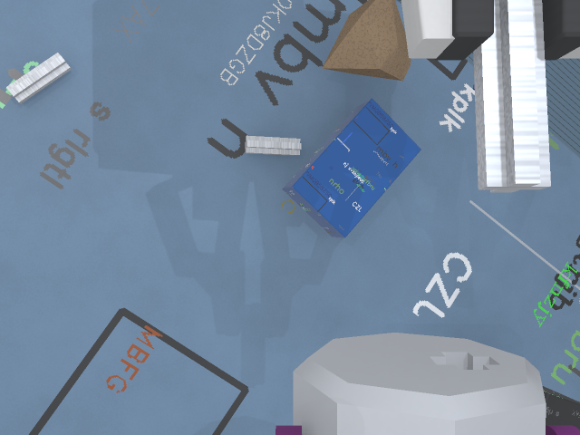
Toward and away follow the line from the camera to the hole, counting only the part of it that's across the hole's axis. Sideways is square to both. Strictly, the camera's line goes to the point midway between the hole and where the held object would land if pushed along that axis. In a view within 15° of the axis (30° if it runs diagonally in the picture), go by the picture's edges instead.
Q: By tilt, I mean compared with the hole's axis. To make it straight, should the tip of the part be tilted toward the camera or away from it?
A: The tip should be tilted 5° away from the camera.

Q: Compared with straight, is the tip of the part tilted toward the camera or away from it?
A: The tip is tilted 5° toward the camera.

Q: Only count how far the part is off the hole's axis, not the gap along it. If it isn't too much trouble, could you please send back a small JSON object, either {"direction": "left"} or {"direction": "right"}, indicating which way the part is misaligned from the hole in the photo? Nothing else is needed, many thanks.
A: {"direction": "right"}

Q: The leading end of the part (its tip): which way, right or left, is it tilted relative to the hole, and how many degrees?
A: Right, 2°

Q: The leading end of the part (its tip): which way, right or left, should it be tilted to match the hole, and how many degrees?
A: Left, 2°

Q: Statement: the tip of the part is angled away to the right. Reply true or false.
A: true

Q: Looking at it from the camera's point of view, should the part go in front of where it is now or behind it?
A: behind

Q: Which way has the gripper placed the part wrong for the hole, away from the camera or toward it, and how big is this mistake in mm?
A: Toward the camera, 9 mm.

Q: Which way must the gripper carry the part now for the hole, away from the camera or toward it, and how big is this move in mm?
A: Away from the camera, 9 mm.
